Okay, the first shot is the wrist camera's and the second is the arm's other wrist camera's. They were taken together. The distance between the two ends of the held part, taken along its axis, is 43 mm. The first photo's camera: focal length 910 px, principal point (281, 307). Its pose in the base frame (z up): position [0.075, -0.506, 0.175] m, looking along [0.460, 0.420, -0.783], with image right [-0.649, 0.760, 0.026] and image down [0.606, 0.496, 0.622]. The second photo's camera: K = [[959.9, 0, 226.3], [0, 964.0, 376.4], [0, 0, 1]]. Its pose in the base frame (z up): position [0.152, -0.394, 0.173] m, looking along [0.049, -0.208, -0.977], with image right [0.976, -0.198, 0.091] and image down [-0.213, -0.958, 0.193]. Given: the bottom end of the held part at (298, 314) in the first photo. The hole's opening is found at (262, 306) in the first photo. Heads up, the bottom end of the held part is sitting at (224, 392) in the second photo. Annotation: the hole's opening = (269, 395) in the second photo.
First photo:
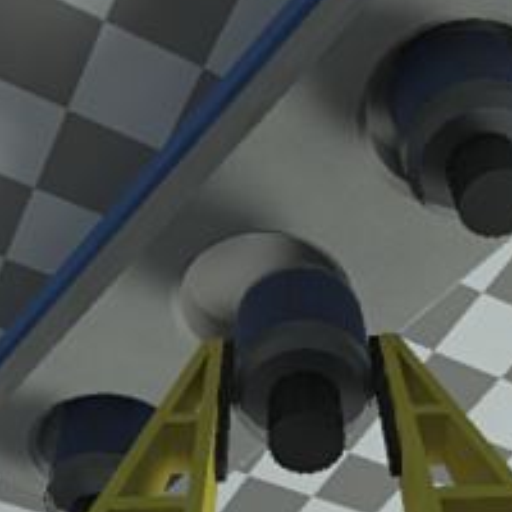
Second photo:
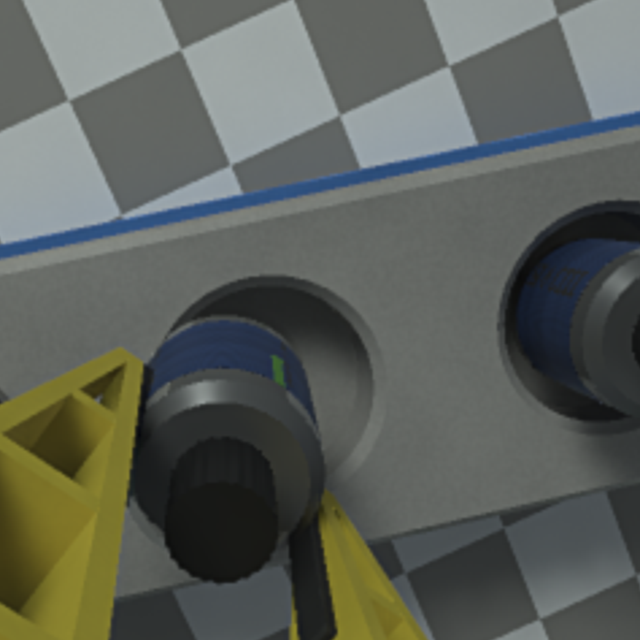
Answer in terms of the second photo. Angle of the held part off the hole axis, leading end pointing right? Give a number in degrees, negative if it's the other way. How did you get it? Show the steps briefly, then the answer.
Leading end at (224, 392)
30 mm back along its center line: (222, 480)
If it were straight, that would be at (247, 444)
The difference has a component of 24.2 px left
At about 8.25 px/mm, that's 24.2 / 8.25 = 2.9 mm
Its tail end leans asin(2.9 / 30) = 6° that way, so its leading end points right
So: +6

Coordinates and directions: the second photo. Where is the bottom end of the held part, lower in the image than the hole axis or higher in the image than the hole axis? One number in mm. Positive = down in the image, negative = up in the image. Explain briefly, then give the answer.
Leading end at (224, 392), hole at (269, 395)
Gap along the axis ≈ 6.6 mm
Pushed straight in, it lands at (221, 383)
Its miss has a component of 13.5 px up in the image
Scale that way ≈ 6.22 px/mm
Offset = 13.5 / 6.22 = 2.2 mm
So: -2.2

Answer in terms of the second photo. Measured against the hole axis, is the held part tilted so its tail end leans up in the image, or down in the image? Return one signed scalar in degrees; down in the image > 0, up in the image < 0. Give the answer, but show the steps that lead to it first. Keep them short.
Leading end at (224, 392)
30 mm back along its center line: (222, 480)
If it were straight, that would be at (247, 444)
The difference has a component of 36.0 px down in the image
At about 8.02 px/mm, that's 36.0 / 8.02 = 4.5 mm
Its tail end leans asin(4.5 / 30) = 9° that way, so its leading end points up in the image
So: +9

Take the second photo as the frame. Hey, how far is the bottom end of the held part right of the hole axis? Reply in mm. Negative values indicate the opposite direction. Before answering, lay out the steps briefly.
Leading end at (224, 392), hole at (269, 395)
Gap along the axis ≈ 6.6 mm
Pushed straight in, it lands at (221, 383)
Its miss has a component of 48.6 px left
Scale that way ≈ 6.3 px/mm
Offset = 48.6 / 6.3 = 7.7 mm
So: -7.7

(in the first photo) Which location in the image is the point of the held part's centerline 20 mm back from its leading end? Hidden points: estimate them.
(302, 366)

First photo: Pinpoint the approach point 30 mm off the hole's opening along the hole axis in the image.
(263, 407)

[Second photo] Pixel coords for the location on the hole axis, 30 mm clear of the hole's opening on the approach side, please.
(301, 446)

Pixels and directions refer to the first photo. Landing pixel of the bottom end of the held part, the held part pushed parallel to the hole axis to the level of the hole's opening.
(297, 294)

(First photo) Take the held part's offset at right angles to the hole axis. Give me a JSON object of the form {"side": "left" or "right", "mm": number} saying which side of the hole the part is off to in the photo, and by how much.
{"side": "right", "mm": 7.5}

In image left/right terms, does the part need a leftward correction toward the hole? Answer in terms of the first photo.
Yes

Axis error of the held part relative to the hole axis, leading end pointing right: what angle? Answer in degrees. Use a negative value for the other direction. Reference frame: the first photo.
+1
